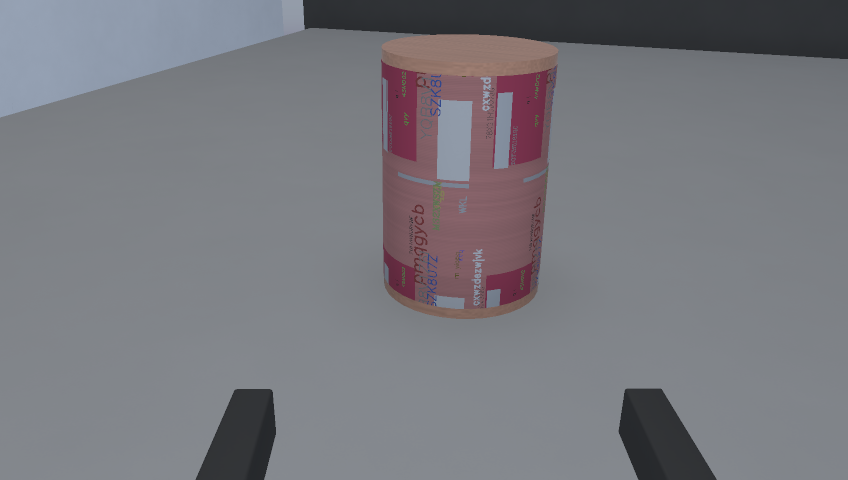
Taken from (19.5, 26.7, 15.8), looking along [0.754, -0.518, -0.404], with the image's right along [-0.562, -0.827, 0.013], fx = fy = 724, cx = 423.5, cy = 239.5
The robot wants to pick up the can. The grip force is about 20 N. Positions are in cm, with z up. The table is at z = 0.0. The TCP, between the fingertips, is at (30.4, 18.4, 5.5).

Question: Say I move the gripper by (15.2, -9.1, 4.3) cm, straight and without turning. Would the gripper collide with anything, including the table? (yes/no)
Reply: yes

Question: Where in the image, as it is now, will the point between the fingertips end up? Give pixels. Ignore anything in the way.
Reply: (416, 73)
